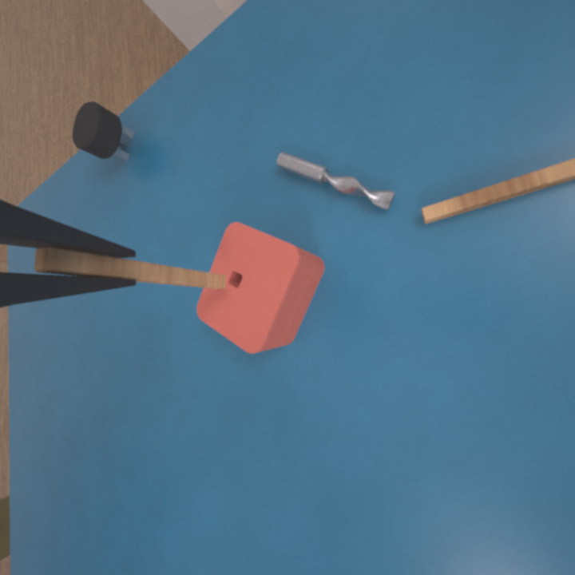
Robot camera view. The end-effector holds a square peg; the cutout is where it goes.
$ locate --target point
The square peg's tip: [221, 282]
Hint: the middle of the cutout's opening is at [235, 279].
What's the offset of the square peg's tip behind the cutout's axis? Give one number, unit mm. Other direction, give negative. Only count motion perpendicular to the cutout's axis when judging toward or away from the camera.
0.8
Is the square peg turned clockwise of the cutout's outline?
No.
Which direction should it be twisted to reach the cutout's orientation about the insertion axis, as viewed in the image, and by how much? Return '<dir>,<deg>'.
clockwise,26
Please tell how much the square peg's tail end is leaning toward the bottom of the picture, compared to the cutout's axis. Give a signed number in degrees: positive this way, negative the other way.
0
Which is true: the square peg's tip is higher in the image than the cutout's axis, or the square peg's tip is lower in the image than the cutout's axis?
Lower
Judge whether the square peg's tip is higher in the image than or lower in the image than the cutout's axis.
Lower
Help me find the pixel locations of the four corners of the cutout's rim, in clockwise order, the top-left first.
[232, 269], [243, 275], [237, 288], [227, 283]
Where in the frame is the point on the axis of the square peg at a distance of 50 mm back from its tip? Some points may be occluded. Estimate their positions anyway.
[126, 270]
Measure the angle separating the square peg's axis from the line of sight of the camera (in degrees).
42°
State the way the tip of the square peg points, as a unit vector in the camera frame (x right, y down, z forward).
[0.47, 0.07, 0.88]
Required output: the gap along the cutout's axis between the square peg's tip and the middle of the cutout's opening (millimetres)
10.3 mm
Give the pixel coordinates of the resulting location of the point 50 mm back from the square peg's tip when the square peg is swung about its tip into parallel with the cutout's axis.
[126, 270]
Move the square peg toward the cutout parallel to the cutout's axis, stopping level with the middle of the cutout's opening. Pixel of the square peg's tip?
[233, 283]
